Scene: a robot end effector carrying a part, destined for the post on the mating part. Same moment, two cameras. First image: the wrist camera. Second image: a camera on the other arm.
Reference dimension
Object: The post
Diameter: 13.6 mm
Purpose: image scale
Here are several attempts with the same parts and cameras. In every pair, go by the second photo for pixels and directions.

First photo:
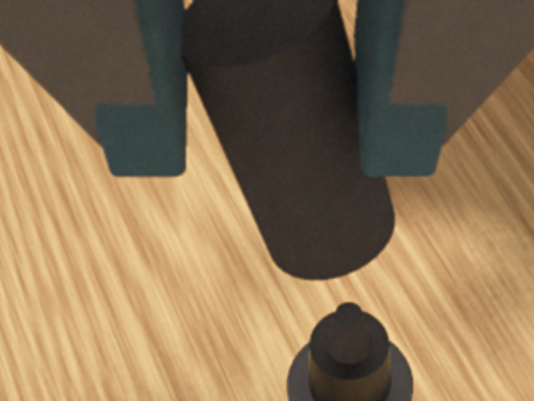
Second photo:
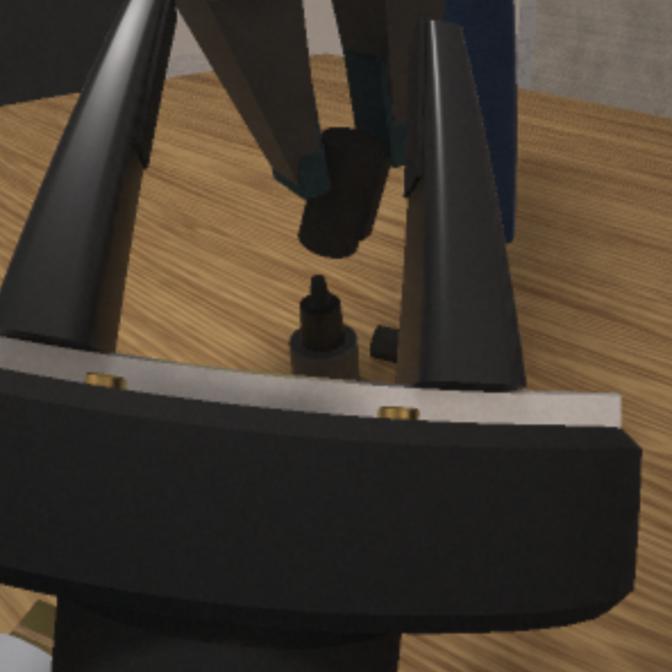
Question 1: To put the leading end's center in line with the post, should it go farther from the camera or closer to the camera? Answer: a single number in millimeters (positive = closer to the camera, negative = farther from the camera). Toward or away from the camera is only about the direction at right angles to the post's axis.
-3
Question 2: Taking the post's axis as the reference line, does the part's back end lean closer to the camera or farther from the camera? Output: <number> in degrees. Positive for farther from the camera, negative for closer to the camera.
-4
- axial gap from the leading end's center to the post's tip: 14 mm

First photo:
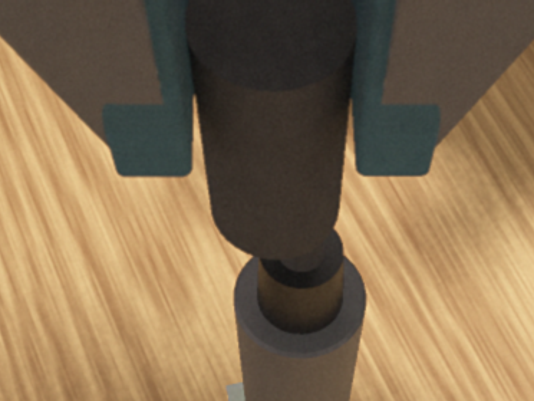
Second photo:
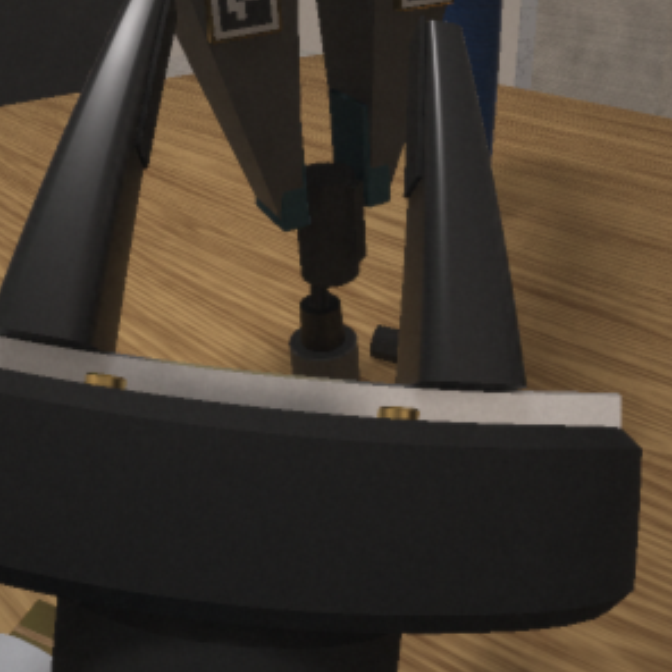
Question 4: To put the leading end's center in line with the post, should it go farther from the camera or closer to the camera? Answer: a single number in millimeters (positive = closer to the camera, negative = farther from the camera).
1
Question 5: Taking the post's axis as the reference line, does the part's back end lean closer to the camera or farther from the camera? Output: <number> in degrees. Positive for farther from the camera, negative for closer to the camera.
0
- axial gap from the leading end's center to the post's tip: 1 mm

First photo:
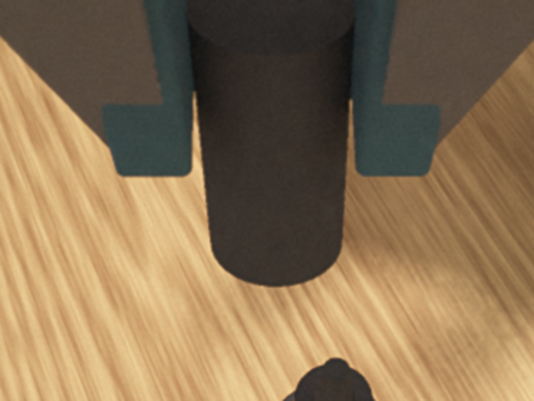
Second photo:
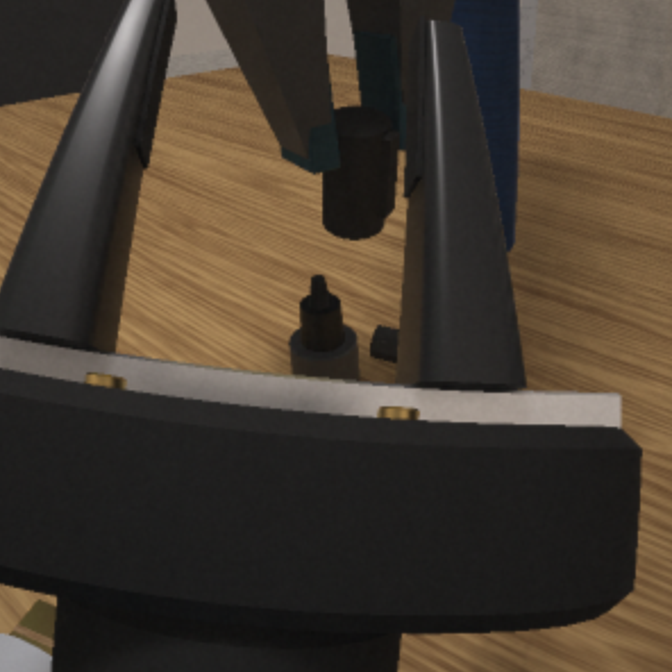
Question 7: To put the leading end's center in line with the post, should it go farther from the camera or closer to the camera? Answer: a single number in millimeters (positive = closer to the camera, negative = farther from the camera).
-4
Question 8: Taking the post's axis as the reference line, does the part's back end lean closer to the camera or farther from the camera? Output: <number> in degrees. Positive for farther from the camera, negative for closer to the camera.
-9
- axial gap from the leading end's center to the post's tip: 19 mm

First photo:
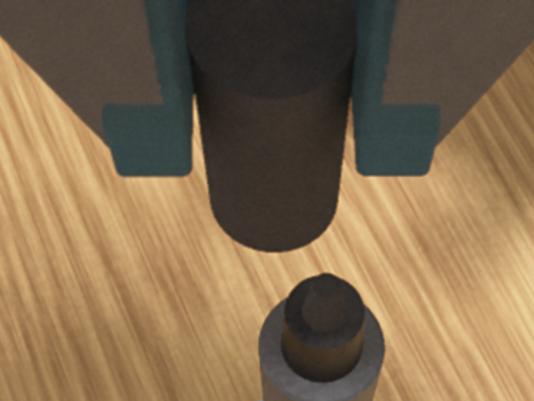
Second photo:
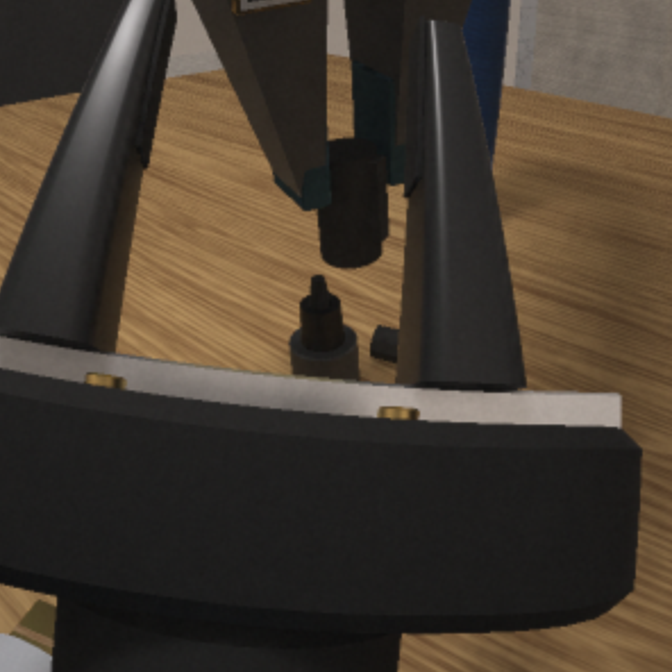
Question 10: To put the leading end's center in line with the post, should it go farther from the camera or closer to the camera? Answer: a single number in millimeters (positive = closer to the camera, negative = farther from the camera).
-4
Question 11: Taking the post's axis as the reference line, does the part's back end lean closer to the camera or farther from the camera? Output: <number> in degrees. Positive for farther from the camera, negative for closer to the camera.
0
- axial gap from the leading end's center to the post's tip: 10 mm

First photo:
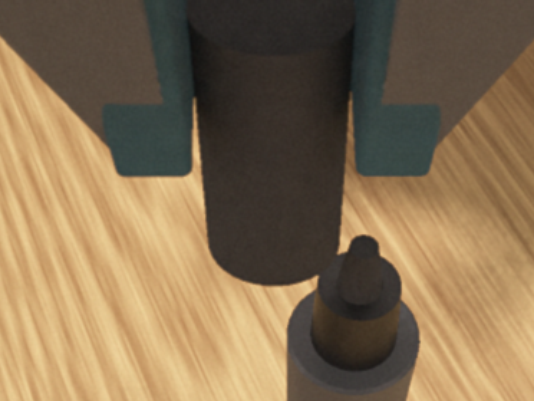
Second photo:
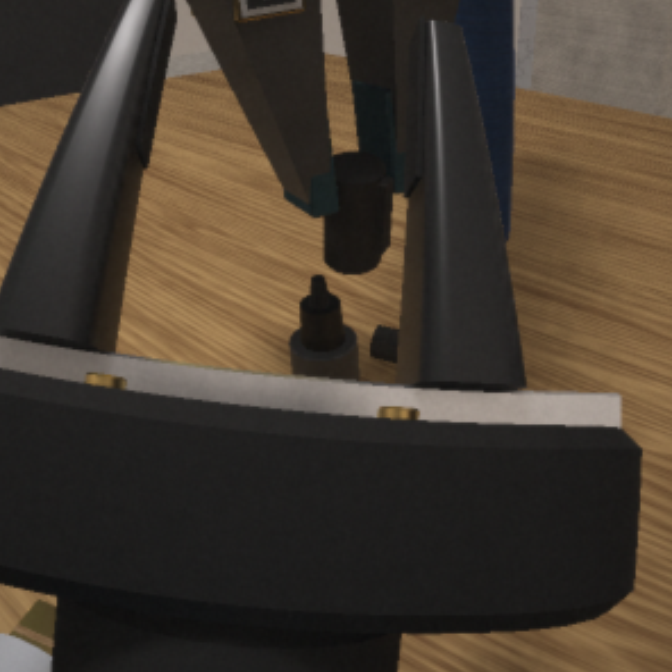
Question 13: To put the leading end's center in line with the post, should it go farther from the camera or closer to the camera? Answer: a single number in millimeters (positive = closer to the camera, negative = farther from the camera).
6
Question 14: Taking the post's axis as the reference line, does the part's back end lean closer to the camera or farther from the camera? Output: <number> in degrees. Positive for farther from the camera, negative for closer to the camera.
-9
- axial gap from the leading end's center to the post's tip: 3 mm

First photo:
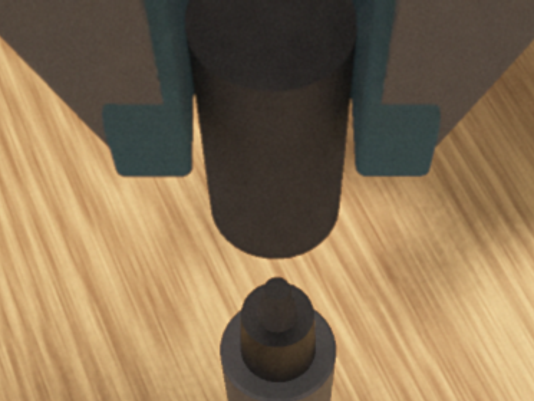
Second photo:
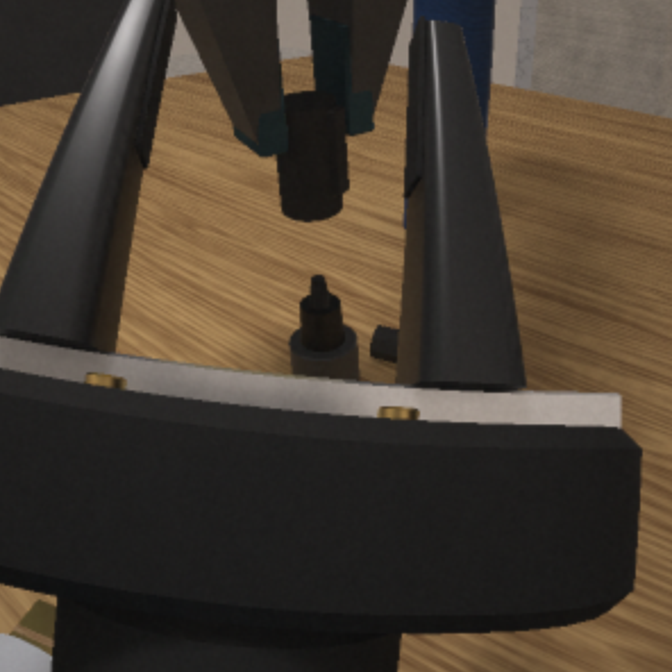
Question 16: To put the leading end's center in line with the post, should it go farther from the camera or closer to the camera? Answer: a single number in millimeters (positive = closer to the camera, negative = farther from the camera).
0
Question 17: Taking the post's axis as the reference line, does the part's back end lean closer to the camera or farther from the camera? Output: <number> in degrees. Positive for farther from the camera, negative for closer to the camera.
0
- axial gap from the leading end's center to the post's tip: 23 mm
